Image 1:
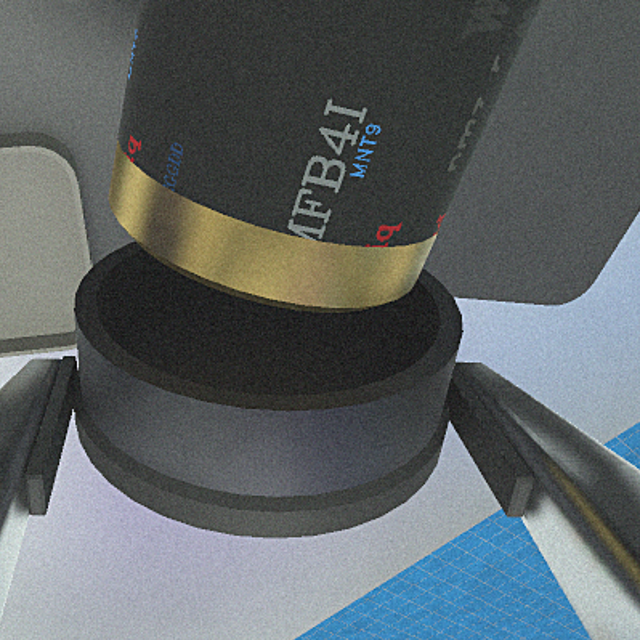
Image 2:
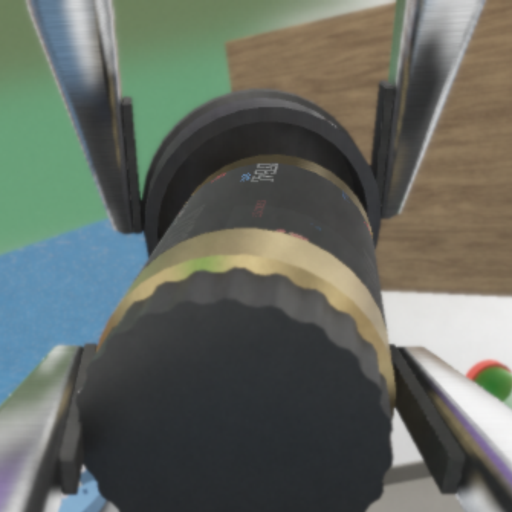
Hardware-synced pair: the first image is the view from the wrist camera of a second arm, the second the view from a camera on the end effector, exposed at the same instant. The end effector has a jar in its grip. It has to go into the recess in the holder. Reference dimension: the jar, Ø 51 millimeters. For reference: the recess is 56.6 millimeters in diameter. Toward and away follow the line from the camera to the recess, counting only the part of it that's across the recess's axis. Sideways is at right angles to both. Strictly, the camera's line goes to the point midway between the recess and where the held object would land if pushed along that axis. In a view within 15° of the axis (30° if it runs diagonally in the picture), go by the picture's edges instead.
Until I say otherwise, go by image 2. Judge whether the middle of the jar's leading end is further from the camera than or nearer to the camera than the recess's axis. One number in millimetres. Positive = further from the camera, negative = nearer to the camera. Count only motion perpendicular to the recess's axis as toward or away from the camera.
3.2
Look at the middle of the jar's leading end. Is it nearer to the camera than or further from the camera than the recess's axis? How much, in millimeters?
3.2 mm further
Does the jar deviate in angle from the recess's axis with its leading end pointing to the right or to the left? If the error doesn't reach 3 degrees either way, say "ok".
Right
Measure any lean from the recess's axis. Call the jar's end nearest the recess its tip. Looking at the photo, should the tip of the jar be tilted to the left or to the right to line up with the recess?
To the left.
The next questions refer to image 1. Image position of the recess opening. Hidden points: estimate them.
(265, 296)
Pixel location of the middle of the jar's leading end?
(261, 235)
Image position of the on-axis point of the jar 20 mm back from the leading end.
(298, 112)
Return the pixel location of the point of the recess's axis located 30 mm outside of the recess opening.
(281, 111)
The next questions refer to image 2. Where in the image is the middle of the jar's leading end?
(271, 253)
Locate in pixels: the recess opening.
(262, 231)
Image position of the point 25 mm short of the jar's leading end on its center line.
(262, 290)
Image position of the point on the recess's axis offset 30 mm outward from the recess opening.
(278, 271)
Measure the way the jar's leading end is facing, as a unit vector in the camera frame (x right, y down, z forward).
[0.19, -0.47, 0.86]
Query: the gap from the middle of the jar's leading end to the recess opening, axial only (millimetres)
9.5
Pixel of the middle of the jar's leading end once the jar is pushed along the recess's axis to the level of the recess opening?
(266, 241)
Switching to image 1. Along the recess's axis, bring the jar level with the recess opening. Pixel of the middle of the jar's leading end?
(257, 288)
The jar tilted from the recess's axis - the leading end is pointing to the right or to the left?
Left
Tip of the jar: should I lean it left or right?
Right.
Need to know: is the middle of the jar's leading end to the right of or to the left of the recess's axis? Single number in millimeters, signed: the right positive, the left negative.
-1.5
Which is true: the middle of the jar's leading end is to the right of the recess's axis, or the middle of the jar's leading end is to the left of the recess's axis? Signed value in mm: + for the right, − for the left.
-1.5
